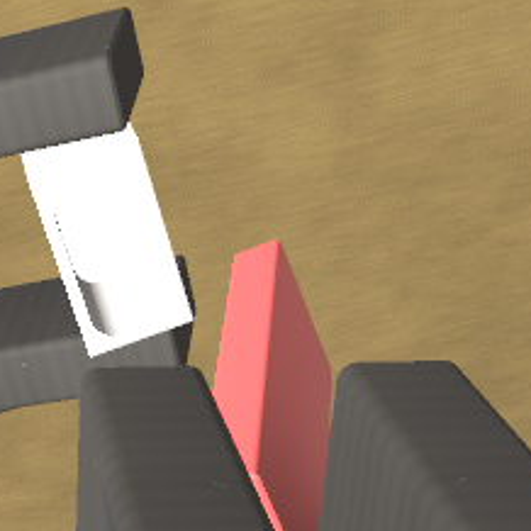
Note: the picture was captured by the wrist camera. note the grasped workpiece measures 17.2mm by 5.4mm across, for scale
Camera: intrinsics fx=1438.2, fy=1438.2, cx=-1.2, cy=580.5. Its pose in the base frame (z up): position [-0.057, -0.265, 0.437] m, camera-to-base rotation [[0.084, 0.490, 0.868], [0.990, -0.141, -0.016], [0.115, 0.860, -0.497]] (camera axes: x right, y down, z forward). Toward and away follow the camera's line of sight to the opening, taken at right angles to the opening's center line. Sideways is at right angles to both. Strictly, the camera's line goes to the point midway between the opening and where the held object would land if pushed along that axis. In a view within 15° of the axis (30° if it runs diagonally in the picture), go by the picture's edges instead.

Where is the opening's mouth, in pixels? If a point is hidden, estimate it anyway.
[113, 253]

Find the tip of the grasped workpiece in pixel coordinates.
[283, 313]

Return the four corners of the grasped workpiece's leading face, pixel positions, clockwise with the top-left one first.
[232, 254], [279, 236], [333, 371], [287, 386]

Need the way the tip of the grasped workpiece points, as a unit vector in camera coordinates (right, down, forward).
[0.19, -0.59, 0.79]

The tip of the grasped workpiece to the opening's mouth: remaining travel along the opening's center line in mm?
42.7 mm

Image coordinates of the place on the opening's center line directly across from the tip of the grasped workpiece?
[162, 376]

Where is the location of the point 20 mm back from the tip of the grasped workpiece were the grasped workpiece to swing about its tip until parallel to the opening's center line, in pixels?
[330, 387]

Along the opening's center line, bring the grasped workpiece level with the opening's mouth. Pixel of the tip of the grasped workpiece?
[211, 199]

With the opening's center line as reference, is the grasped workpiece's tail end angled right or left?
left

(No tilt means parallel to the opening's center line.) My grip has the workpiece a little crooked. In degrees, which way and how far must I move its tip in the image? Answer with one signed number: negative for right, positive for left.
15°

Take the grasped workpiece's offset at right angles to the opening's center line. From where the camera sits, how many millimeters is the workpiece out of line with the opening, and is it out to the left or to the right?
14.9 mm, to the right

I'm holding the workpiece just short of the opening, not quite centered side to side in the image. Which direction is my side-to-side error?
Rightward.

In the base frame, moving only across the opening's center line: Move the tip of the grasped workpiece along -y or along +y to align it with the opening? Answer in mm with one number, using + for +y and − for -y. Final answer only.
-13.9

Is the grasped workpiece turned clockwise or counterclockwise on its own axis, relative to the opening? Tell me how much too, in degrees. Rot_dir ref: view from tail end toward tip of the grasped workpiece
6 degrees counterclockwise

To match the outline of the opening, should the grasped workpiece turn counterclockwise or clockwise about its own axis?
clockwise

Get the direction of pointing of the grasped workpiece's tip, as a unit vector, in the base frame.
[0.41, 0.26, -0.87]

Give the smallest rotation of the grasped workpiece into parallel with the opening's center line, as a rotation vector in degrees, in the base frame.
[-13, -3, -7]
